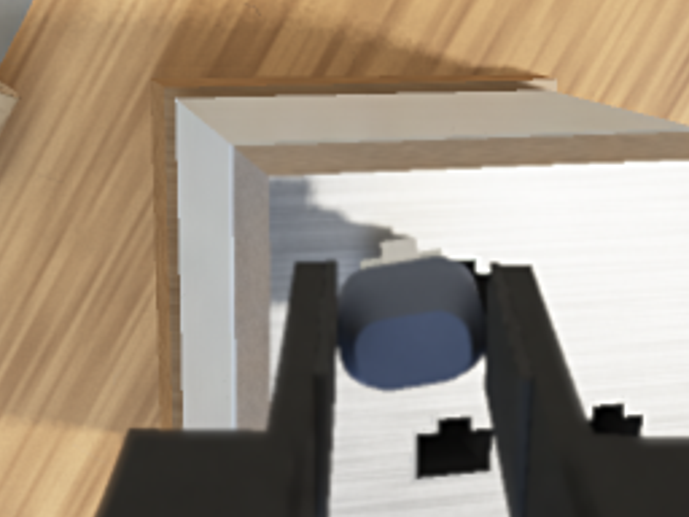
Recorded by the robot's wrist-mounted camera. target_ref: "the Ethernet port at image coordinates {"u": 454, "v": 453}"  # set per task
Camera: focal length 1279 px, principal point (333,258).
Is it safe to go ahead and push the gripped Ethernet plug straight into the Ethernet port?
Not yet. Swing the gripped Ethernet plug's rear end 16° to the right, pivoting on its leading end. Turn it 10° clockwise, as seen from its rear end. Move the gripped Ethernet plug 9.5 mm to the right and 29.5 mm toward the bottom of the picture. Then guide it straight in.
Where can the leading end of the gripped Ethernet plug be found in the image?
(404,276)
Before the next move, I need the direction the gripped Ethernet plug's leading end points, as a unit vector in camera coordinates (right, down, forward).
[0.03, -0.23, 0.97]
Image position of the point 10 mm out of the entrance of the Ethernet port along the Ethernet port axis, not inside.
(477,478)
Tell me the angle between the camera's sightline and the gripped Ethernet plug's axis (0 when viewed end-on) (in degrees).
14°
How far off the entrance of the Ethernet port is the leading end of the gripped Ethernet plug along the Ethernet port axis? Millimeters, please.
3.7 mm
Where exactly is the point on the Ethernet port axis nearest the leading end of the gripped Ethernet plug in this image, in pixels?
(462,462)
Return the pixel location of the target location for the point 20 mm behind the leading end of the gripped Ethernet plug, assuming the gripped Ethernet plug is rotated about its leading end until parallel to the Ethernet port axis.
(451,313)
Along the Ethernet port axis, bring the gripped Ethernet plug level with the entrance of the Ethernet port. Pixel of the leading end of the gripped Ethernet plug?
(397,270)
